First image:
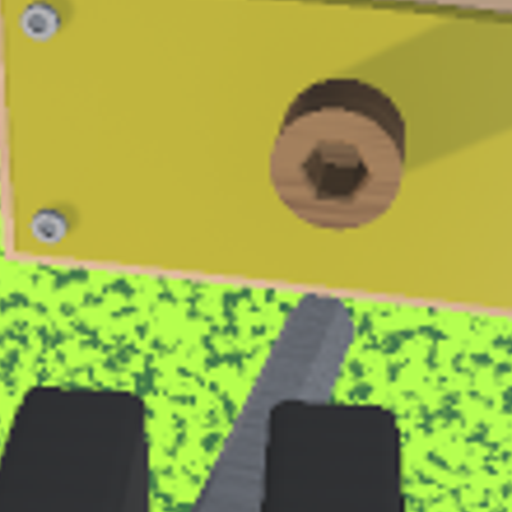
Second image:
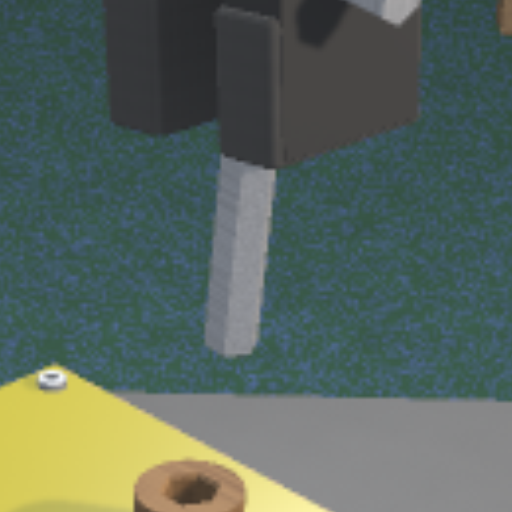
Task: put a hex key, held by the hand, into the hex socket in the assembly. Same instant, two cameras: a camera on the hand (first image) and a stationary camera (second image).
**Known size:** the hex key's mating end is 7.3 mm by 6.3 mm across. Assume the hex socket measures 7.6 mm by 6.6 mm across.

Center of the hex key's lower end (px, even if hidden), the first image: (322, 320)
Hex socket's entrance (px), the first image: (335, 170)
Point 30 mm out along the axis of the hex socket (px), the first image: (302, 309)
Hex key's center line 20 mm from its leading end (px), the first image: (273, 431)
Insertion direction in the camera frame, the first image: [0.14, -0.56, 0.81]
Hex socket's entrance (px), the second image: (190, 488)
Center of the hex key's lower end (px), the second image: (230, 344)
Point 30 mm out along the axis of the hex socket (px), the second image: (193, 288)
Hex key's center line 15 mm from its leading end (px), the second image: (240, 247)
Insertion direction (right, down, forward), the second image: [-0.08, 0.85, 0.53]
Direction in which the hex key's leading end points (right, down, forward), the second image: [-0.15, 0.79, 0.60]
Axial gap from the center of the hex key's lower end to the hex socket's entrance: 18.6 mm
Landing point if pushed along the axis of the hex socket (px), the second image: (227, 463)
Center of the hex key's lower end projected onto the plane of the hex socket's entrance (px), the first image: (340, 235)

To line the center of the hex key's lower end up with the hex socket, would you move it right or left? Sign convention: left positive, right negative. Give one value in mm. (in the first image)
2.1

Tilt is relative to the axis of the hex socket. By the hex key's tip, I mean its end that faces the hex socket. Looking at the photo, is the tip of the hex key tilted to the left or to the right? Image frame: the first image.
To the right.

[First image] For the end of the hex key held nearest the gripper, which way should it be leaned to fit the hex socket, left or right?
right

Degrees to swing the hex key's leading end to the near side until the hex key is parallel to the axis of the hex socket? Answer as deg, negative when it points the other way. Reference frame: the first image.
1

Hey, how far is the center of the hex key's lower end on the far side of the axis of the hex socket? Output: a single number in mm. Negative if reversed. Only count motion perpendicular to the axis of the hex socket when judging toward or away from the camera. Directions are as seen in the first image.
8.0

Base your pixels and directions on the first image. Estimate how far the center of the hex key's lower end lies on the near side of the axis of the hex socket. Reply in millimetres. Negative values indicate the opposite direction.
-8.0

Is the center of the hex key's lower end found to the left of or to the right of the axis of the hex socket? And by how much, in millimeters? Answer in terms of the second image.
Right, 4.9 mm

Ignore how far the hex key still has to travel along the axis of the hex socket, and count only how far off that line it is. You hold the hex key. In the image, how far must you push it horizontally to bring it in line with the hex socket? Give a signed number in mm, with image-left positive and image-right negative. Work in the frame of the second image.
+4.9 mm
